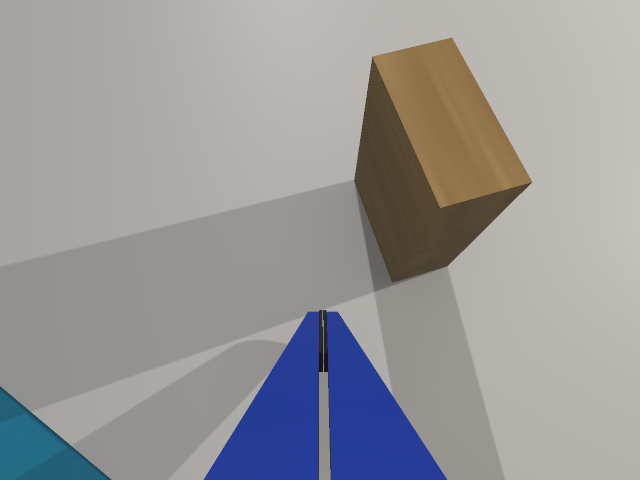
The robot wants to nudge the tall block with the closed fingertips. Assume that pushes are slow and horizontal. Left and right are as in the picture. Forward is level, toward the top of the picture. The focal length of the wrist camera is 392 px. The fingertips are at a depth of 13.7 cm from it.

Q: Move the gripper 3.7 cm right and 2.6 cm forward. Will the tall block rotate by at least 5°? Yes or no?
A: Yes

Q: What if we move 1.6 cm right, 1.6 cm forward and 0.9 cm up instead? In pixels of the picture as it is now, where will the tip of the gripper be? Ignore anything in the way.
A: [368, 266]

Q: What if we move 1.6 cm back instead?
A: [323, 365]
